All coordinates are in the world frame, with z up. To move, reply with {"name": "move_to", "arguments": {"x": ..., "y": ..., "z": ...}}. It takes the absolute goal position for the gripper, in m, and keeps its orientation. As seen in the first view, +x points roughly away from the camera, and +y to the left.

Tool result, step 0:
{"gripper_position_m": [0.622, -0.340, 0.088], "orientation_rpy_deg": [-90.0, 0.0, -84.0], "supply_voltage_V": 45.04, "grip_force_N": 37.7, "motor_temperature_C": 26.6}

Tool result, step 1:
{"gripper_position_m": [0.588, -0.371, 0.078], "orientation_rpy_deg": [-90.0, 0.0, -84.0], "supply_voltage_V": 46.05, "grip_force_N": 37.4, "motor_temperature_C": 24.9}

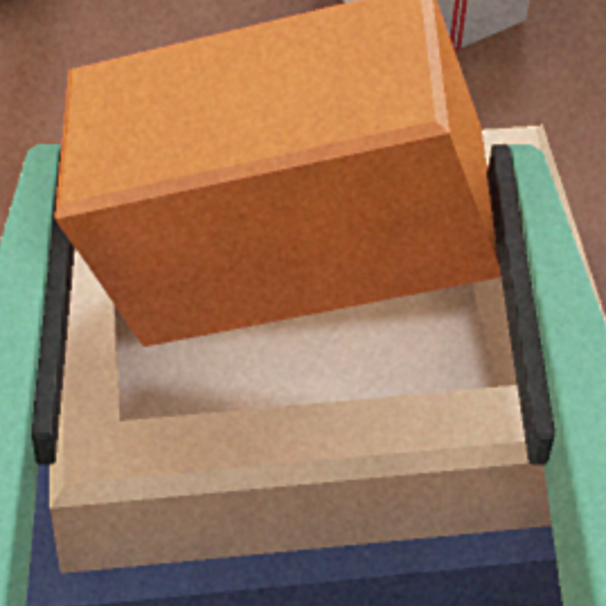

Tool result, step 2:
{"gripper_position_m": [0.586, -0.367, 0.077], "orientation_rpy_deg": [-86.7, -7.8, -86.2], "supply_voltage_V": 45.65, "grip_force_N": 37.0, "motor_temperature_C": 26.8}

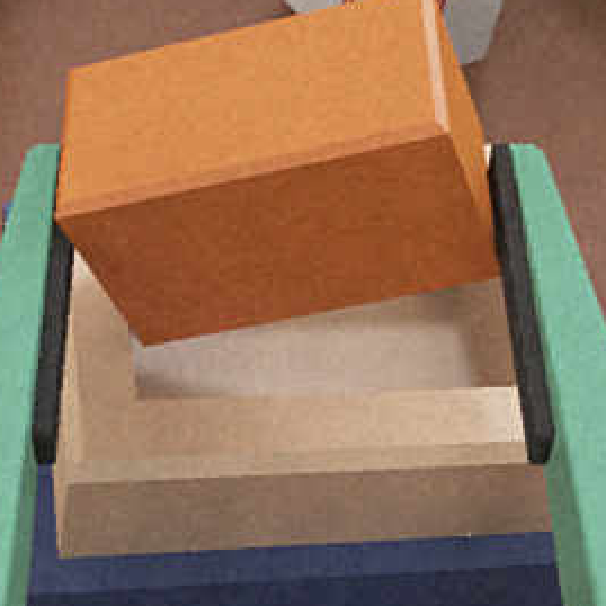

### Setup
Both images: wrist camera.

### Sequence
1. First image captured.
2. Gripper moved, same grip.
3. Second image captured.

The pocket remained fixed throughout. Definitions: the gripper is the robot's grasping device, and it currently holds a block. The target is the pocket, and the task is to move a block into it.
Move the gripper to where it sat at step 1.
{"name": "move_to", "arguments": {"x": 0.588, "y": -0.371, "z": 0.078}}
